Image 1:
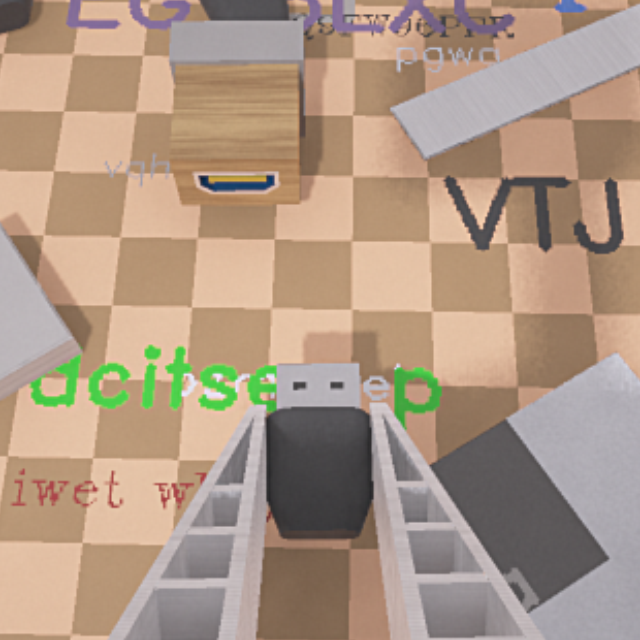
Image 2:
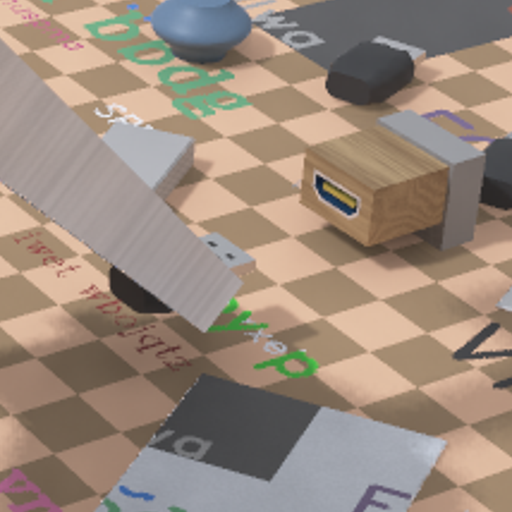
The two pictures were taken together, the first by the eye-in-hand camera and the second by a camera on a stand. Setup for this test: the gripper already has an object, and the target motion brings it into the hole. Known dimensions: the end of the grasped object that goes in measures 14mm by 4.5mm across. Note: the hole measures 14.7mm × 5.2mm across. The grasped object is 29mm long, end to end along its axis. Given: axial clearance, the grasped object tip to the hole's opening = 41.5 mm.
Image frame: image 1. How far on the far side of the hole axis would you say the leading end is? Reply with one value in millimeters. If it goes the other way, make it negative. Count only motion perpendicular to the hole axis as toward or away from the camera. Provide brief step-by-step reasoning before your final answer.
Image 1: leading end at (318, 367), hole at (237, 183)
Image 2: leading end at (236, 254), hole at (336, 196)
Let g be the gap along the axis, d the offset away from image 1's camera, and s the offset to the right in image 1
s ≈ 15.0 mm
In image 1 it looks 29.9 mm out along the axis: 0.81 g + 0.59 d - 0.03 s = 29.9
In image 2 it looks 5.5 mm across the axis (down is positive): 0.77 d + 0.63 s = 5.5
Solving: g = 41.2 mm, d = -5.1 mm
So: -5.1

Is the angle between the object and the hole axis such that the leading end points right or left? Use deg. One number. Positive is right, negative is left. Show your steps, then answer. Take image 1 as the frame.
Leading end at (318, 367)
20 mm back along its center line: (319, 479)
If it were straight, that would be at (319, 479)
The difference has a component of 0.0 px left
At about 6.1 px/mm, that's 0.0 / 6.1 = 0.0 mm
Its tail end leans asin(0.0 / 20) = 0° that way
So: 0

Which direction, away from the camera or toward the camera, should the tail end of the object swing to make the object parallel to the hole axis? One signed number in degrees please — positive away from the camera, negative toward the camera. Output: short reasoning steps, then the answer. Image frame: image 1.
Leading end at (318, 367)
20 mm back along its center line: (319, 479)
If it were straight, that would be at (319, 479)
The difference has a component of 0.0 px away from the camera
At about 1.73 px/mm, that's 0.0 / 1.73 = 0.0 mm
Its tail end leans asin(0.0 / 20) = 0° that way
So: 0
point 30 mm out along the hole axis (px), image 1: (233, 320)
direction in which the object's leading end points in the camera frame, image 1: [-0.01, -0.94, 0.35]
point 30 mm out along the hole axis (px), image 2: (232, 228)
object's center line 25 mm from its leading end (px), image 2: (142, 284)
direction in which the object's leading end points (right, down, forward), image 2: [0.84, -0.27, 0.47]
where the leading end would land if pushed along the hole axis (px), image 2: (382, 207)
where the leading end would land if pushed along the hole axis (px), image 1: (315, 168)

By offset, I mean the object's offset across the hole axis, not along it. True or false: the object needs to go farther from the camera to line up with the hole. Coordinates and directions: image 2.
True

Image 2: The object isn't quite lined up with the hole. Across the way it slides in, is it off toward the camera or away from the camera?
toward
